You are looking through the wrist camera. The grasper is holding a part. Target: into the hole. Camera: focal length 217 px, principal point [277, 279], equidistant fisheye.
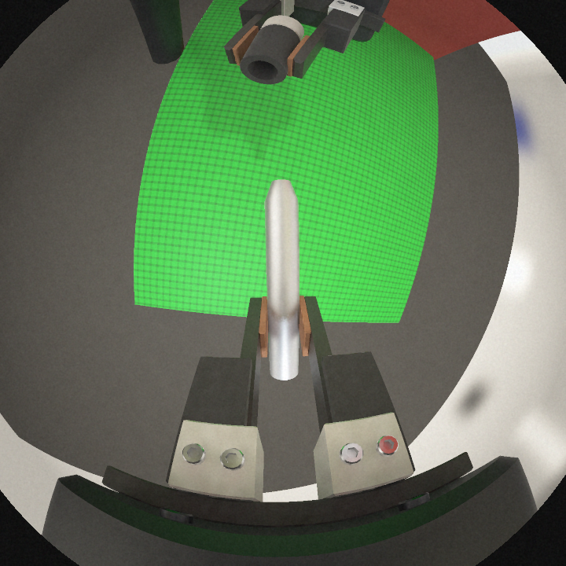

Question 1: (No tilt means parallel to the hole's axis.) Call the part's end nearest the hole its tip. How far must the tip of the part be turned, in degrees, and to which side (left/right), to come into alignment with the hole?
16 degrees, right
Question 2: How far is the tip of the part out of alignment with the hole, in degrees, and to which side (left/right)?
16 degrees, left
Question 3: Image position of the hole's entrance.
[262, 70]
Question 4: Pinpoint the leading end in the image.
[281, 182]
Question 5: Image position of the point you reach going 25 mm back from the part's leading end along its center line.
[282, 243]
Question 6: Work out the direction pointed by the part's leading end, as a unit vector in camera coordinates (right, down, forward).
[-0.02, -0.98, -0.18]
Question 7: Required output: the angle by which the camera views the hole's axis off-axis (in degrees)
48
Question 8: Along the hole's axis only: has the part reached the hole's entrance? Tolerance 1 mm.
No
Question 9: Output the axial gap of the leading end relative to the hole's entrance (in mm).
54.1
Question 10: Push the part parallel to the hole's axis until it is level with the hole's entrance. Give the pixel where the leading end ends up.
[310, 84]
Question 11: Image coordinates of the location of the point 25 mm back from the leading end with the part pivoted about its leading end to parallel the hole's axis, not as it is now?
[265, 241]
